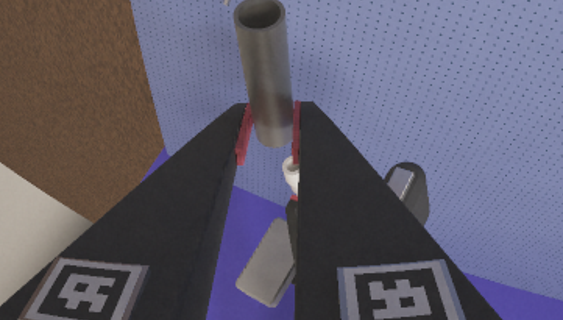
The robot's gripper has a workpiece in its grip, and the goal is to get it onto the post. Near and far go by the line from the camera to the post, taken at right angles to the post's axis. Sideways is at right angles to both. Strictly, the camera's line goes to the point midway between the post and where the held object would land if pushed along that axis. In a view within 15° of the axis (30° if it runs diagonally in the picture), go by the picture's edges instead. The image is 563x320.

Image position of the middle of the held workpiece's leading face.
[275, 131]

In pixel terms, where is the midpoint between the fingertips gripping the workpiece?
[274, 108]

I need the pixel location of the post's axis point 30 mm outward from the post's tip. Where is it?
[266, 118]

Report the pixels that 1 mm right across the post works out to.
2.9

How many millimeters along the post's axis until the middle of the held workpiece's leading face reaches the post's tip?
20 mm

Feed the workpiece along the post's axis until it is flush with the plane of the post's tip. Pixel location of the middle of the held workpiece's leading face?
[292, 161]

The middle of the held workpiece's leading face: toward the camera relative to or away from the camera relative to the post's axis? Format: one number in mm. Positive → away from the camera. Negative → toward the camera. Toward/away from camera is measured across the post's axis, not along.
1

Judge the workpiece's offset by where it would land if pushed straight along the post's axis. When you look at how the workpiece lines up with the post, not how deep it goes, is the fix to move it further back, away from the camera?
No

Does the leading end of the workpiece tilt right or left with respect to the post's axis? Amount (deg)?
left, 12°

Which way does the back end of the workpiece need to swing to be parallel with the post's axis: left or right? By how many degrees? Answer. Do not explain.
left, 12°

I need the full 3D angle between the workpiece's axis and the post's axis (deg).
13°
